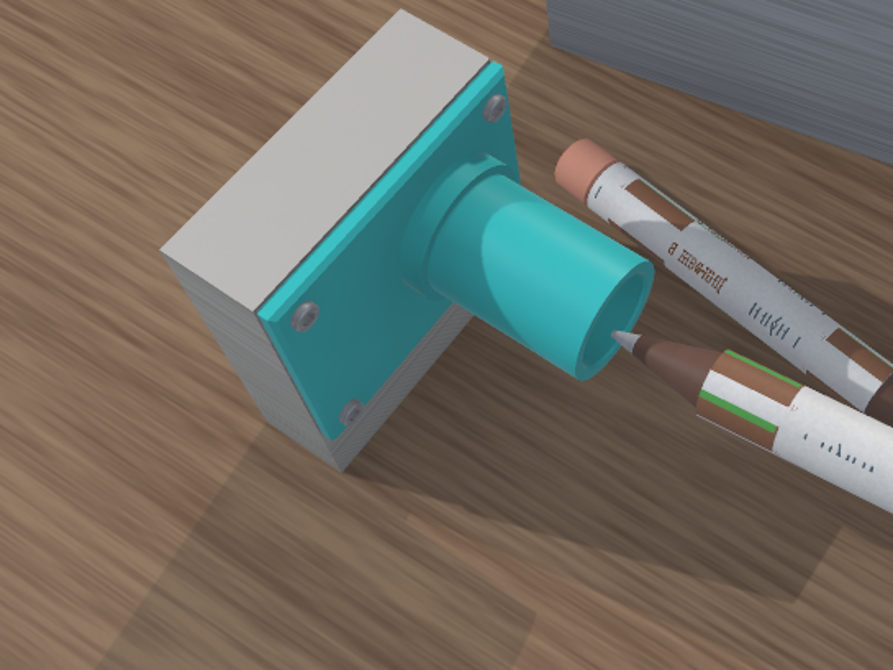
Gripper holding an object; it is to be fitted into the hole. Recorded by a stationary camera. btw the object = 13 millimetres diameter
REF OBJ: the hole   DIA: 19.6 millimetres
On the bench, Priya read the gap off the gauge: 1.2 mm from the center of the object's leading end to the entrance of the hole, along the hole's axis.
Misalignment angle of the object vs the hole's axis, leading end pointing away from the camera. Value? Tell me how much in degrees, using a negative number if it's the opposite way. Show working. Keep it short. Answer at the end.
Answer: If it were straight, the object would be seen about 74° from end-on
It's seen about 72° from end-on
Its back end leans 74 - 72 = 2° closer to the camera, so its leading end points farther from the camera
Answer: 2
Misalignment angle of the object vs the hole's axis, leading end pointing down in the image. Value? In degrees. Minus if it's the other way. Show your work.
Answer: Leading end at x=612, y=333
50 mm back along its center line: x=862, y=455
If it were straight, that would be at x=851, y=478
The difference has a component of 25.2 px up in the image
At about 5.86 px/mm, that's 25.2 / 5.86 = 4.3 mm
Its back end leans asin(4.3 / 50) = 5° that way, so its leading end points down in the image
Answer: 5
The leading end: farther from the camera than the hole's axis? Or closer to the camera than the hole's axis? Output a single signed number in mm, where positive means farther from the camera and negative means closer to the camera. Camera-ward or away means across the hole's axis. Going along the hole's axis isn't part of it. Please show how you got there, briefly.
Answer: Leading end at x=612, y=333, hole at x=615, y=321
Gap along the axis ≈ 1.2 mm
Pushed straight in, it lands at x=607, y=329
Its miss has a component of 2.4 px closer to the camera
Scale that way ≈ 1.54 px/mm
Offset = 2.4 / 1.54 = 1.6 mm
Answer: -1.6
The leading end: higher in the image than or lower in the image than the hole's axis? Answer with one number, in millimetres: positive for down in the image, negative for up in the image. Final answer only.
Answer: 2.1
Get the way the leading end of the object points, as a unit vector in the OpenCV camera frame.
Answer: [-0.87, -0.40, 0.29]
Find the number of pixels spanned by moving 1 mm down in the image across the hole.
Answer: 5.5
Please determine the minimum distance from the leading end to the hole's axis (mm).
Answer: 2.7 mm
